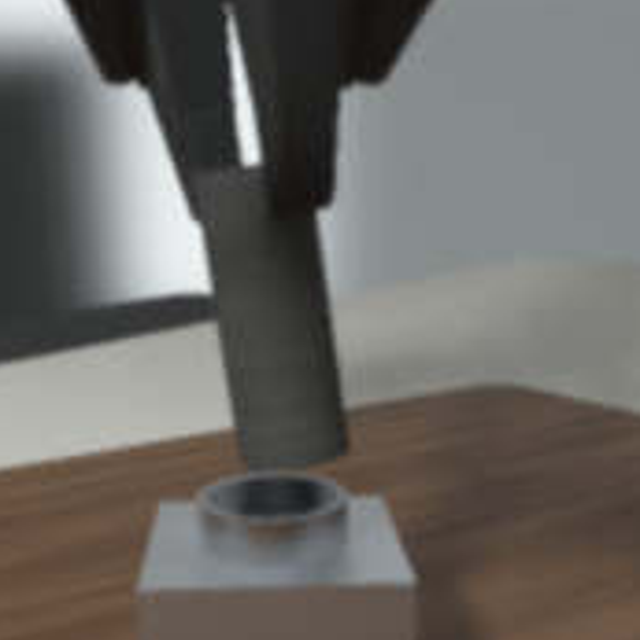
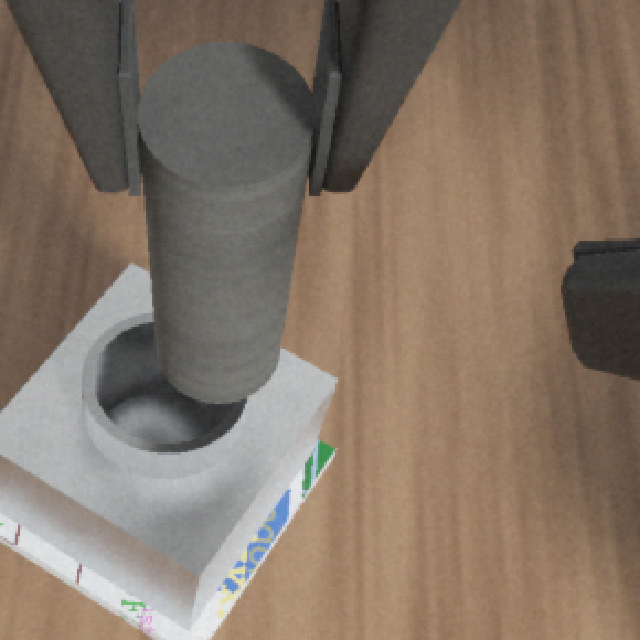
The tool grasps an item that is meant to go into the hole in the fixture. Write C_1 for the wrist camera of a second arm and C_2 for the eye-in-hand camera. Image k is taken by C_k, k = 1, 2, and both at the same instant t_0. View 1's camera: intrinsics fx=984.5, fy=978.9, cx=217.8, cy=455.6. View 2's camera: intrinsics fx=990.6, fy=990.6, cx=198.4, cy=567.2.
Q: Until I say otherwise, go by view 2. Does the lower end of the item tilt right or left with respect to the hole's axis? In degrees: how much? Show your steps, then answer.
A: Lower end at (218, 347)
50 mm back along its center line: (226, 134)
If it were straight, that would be at (256, 103)
The difference has a component of 26.7 px left
At about 8.19 px/mm, that's 26.7 / 8.19 = 3.3 mm
Its back end leans asin(3.3 / 50) = 4° that way, so its lower end points right
Answer: Right, 4 deg

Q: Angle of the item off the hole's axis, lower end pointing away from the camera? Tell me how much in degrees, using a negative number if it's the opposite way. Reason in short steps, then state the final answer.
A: Lower end at (218, 347)
50 mm back along its center line: (226, 134)
If it were straight, that would be at (256, 103)
The difference has a component of 32.5 px toward the camera
At about 5.98 px/mm, that's 32.5 / 5.98 = 5.4 mm
Its back end leans asin(5.4 / 50) = 6° that way, so its lower end points away from the camera
Answer: 6

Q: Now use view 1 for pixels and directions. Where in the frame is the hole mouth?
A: (272, 495)

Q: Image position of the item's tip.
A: (294, 454)

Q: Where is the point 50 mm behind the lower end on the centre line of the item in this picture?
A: (253, 186)

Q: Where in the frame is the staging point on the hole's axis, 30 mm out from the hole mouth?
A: (268, 348)

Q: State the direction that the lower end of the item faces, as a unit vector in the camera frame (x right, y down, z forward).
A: [0.17, 0.95, 0.27]

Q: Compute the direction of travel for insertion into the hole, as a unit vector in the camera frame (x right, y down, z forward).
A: [0.04, 0.96, 0.28]

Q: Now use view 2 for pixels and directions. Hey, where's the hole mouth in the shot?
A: (165, 380)

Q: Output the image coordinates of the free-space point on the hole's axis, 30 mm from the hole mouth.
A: (174, 267)

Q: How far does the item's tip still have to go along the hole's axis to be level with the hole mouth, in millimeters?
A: 10.7 mm

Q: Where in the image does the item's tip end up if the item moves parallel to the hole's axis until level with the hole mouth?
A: (212, 383)

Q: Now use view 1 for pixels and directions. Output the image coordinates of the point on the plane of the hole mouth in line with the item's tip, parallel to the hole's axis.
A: (295, 506)
